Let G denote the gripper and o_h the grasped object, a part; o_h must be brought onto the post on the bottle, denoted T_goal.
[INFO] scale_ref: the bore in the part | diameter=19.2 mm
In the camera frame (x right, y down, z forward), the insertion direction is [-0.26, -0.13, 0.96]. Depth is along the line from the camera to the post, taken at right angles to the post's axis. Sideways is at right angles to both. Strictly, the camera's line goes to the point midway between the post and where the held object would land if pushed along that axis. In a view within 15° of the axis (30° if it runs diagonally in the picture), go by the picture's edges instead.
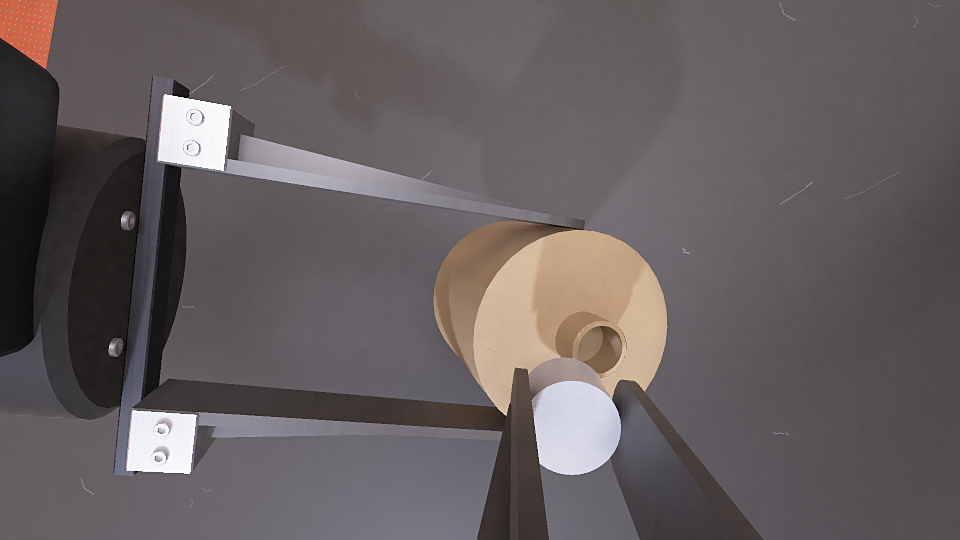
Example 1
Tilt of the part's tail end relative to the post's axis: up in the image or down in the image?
down

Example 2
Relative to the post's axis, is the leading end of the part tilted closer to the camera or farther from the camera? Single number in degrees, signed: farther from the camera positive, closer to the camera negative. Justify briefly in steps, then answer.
Leading end at (563,398)
10 mm back along its center line: (566,412)
If it were straight, that would be at (579,412)
The difference has a component of 9.0 px closer to the camera
At about 3.46 px/mm, that's 9.0 / 3.46 = 2.6 mm
Its tail end leans asin(2.6 / 10) = 15° that way, so its leading end points farther from the camera
Answer: 15

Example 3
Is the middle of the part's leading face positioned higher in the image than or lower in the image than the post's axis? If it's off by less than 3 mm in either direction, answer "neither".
lower

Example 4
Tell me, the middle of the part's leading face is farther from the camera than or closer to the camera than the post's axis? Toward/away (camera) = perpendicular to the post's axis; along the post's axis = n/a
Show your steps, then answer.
Leading end at (563,398), post at (600,349)
Gap along the axis ≈ 6.4 mm
Pushed straight on, it lands at (553,390)
Its miss has a component of 15.3 px closer to the camera
Scale that way ≈ 3.11 px/mm
Offset = 15.3 / 3.11 = 4.9 mm
Answer: closer
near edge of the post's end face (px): (578,333)
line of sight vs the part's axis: 21°
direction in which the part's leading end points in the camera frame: [0.06, -0.12, 0.99]
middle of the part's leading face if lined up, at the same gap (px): (611,356)
